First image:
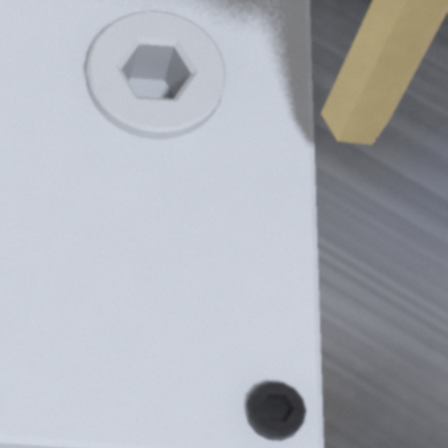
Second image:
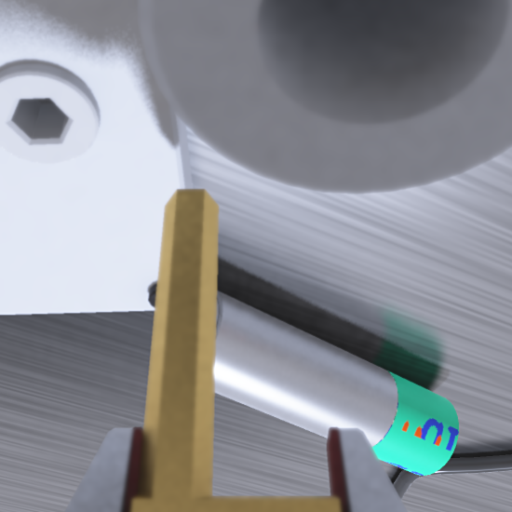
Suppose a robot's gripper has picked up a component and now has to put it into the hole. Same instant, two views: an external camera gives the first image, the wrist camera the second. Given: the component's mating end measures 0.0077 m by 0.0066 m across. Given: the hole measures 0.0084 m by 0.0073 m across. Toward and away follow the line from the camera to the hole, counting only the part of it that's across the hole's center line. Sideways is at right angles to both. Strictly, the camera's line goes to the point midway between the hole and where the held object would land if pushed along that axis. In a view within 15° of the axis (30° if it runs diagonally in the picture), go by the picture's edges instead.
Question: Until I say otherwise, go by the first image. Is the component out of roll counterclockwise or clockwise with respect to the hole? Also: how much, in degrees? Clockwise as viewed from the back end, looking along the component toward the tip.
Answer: Clockwise, 2.6°

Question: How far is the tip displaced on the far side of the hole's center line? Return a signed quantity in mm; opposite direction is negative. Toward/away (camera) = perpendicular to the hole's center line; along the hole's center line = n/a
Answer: -2.1
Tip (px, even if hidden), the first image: (354, 118)
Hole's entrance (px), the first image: (156, 68)
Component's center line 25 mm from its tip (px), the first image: (410, 4)
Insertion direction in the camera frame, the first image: [0.00, 0.45, 0.90]
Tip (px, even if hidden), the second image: (191, 203)
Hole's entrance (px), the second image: (39, 121)
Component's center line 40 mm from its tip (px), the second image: (176, 467)
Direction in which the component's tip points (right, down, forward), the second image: [0.00, -0.68, 0.73]
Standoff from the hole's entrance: 8.1 mm
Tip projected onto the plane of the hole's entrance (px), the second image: (194, 165)
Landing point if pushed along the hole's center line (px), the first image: (338, 150)

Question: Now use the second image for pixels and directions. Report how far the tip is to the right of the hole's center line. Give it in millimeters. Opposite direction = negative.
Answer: 23.1

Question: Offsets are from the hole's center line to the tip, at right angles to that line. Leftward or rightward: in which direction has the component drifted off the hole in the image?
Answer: Rightward
